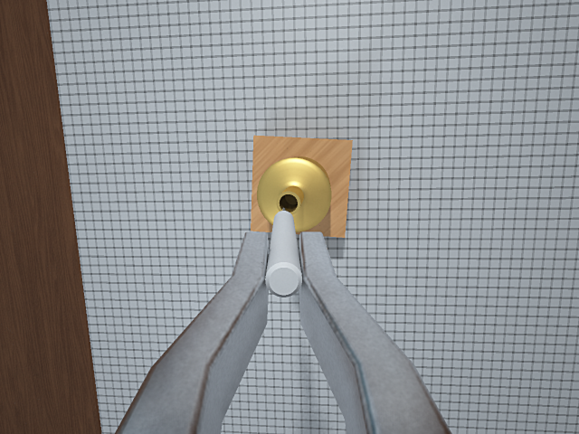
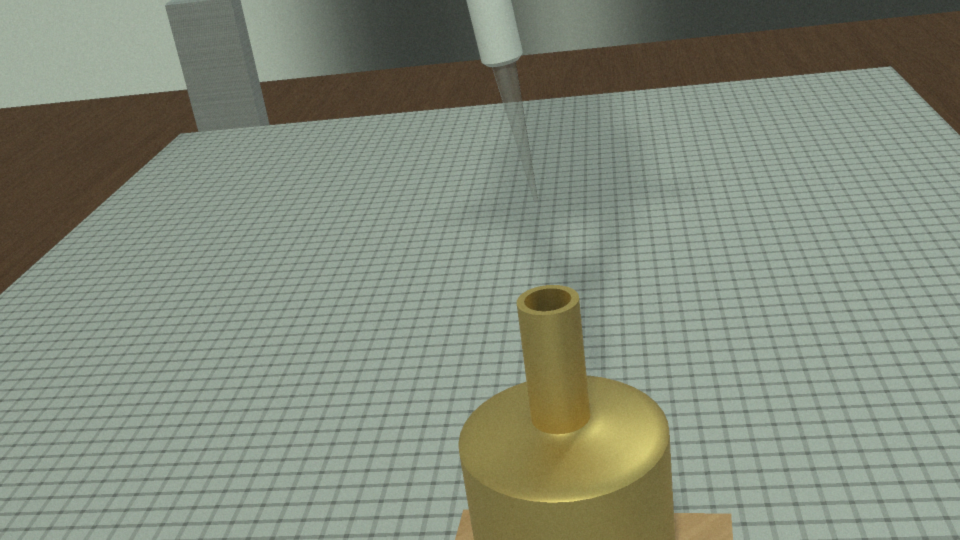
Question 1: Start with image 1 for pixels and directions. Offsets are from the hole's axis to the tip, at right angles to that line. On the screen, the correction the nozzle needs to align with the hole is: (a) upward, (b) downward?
(b) downward
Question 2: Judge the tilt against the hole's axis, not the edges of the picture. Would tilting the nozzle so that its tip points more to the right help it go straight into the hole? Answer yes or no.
yes
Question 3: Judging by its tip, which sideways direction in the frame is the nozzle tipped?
Left
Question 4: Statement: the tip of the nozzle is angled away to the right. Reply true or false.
false
